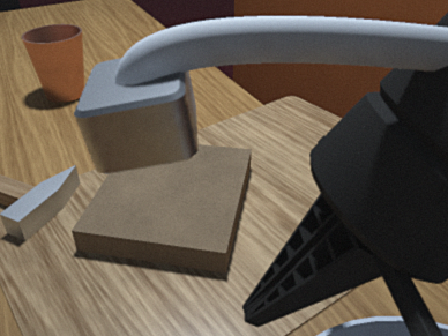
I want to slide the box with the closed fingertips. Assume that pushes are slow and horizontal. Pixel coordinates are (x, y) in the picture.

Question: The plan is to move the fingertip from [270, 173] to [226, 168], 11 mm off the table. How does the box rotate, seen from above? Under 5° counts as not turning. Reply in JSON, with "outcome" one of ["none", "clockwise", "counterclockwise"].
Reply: {"outcome": "counterclockwise"}
